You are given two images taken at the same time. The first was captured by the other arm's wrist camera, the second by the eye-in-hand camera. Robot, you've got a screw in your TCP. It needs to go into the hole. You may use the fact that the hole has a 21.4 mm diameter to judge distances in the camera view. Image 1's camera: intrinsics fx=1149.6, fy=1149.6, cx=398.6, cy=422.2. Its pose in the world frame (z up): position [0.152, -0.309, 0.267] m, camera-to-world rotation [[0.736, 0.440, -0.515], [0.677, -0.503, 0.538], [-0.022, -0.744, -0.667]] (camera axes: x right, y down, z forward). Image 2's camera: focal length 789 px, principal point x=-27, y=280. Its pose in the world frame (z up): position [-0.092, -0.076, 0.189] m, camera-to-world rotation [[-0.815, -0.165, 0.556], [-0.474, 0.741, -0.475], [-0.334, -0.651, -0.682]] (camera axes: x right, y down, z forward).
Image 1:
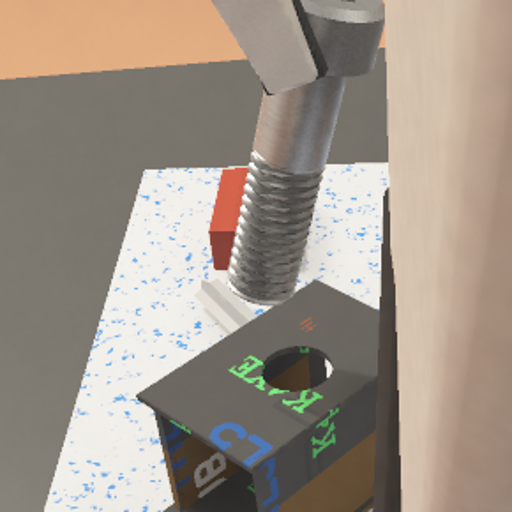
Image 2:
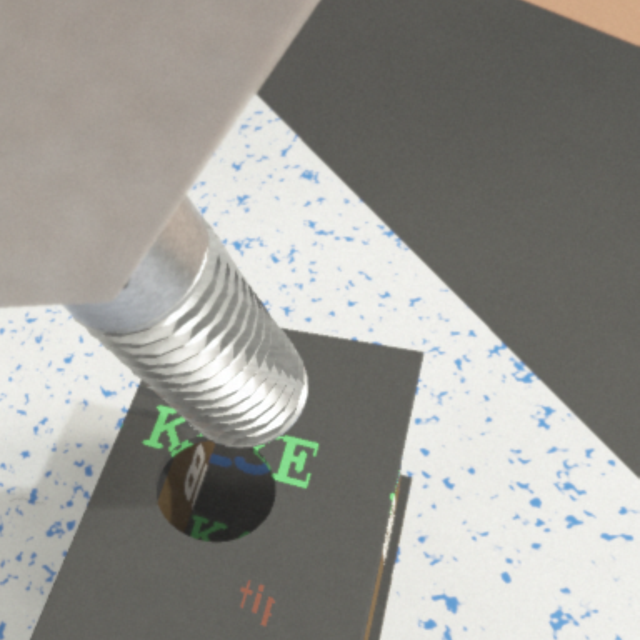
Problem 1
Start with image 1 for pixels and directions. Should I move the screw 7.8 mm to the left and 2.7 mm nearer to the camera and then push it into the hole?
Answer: No. That move goes the wrong way. Swing the screw's tail end 17° to the left, pivoting on its tip. Shift the screw 7.8 mm to the right and 2.7 mm nearer to the camera. Then guide it straight in.
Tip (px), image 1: x=260, y=287
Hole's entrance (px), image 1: x=296, y=368
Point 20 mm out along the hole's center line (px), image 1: x=291, y=314
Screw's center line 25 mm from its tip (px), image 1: x=277, y=210
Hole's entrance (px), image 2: x=213, y=485
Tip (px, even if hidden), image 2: x=244, y=390
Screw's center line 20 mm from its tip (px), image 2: x=197, y=335
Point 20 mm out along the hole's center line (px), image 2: x=198, y=428
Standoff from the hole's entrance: 28.3 mm
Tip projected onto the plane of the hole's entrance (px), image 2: x=260, y=477
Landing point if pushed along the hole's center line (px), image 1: x=269, y=365
